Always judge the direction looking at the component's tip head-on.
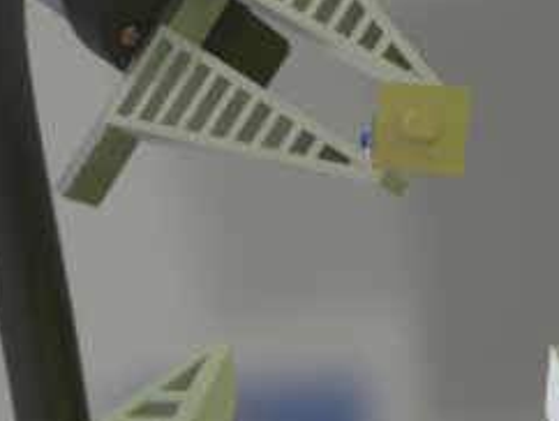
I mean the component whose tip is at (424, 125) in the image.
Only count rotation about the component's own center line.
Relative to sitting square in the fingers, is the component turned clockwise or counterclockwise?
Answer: counterclockwise

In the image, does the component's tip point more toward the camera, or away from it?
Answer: toward
